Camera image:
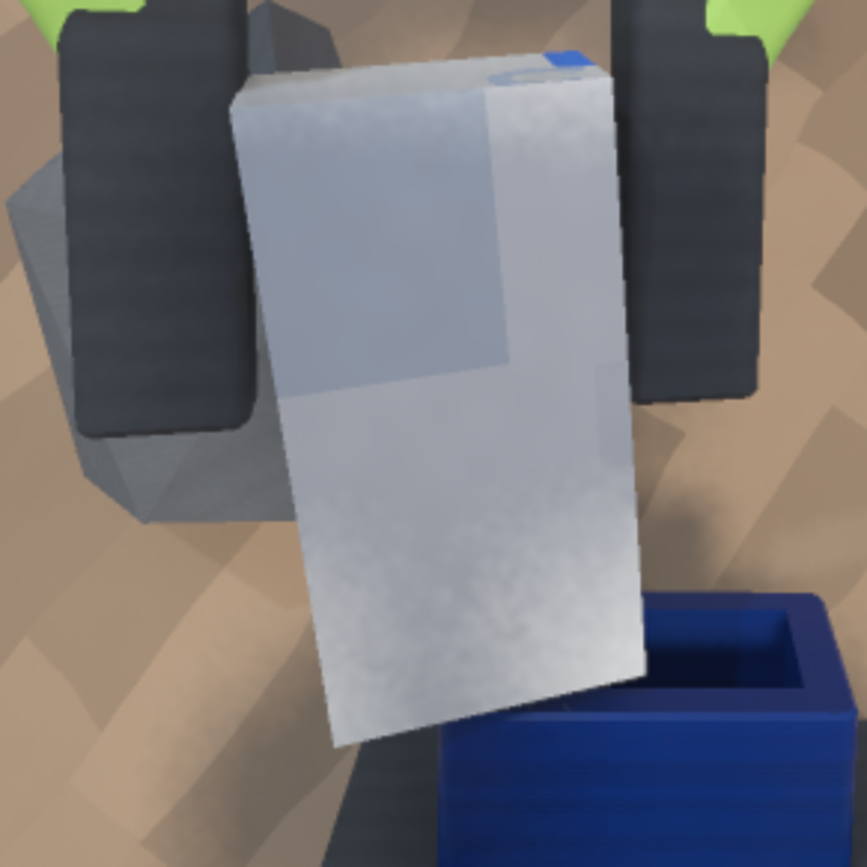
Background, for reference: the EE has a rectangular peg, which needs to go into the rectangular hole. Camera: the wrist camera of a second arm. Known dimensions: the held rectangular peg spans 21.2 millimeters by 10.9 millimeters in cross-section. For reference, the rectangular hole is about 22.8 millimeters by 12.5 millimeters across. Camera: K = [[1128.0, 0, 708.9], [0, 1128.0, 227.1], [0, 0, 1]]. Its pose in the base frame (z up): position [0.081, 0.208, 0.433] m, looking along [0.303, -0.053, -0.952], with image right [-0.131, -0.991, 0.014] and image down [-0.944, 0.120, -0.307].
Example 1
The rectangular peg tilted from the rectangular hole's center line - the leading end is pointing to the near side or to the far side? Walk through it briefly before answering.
If it were straight, the rectangular peg would be seen about 62° from end-on
It's seen about 52° from end-on
Its rear end leans 62 - 52 = 10° to the near side, so its leading end points to the far side
=> Far side
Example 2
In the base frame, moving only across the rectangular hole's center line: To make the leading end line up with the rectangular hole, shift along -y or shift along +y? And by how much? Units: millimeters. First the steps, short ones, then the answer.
Move right ≈ 12.4 mm, along [-0.10, -0.99, -0.10]
Move to the far side ≈ 5.3 mm, along [0.44, 0.05, -0.90]
y: 12.4 × -0.99 + 5.3 × 0.05 = -12.0 mm
=> 12.0 mm -y
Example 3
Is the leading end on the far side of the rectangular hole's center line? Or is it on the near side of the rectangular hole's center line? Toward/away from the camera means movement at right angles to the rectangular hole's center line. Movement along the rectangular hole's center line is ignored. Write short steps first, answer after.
Leading end at (486, 659), rectangular hole at (650, 645)
Gap along the axis ≈ 2.1 mm
Pushed straight in, it lands at (486, 687)
Its miss has a component of 35.8 px to the near side
Scale that way ≈ 6.77 px/mm
Offset = 35.8 / 6.77 = 5.3 mm
=> Near side
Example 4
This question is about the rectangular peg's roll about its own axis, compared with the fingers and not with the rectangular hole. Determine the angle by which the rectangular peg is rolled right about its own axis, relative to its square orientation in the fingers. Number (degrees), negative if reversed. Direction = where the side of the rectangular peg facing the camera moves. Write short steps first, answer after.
Across its leading end, its midline runs from (334, 693) to (627, 628)
Square in the fingers, that would run from (334, 692) to (628, 628)
So it's rolled about 0°
=> 0
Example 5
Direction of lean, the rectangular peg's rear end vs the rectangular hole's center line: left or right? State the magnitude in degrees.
4° left
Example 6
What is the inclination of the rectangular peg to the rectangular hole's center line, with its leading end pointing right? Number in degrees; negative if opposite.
4
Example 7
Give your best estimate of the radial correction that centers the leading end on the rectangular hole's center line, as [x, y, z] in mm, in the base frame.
[1.0, -12.0, -6.0]
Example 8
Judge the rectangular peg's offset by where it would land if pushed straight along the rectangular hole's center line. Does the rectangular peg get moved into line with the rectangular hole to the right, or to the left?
right
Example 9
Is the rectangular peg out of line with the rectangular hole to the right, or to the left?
left
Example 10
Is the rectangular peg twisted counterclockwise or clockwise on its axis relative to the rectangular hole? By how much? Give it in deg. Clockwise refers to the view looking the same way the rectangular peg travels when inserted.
15° counterclockwise
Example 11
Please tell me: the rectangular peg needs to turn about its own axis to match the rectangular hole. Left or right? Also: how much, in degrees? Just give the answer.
15° left
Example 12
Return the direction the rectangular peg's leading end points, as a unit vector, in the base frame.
[-0.81, 0.07, -0.59]
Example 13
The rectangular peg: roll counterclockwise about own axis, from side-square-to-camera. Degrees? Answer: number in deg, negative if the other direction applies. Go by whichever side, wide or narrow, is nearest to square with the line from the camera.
3
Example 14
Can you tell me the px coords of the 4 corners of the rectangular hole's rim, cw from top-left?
(515, 607), (786, 609), (804, 688), (493, 687)
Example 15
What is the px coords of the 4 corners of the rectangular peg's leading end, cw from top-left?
(335, 644), (612, 586), (645, 674), (334, 747)
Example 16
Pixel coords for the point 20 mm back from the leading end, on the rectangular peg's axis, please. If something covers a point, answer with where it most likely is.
(459, 412)
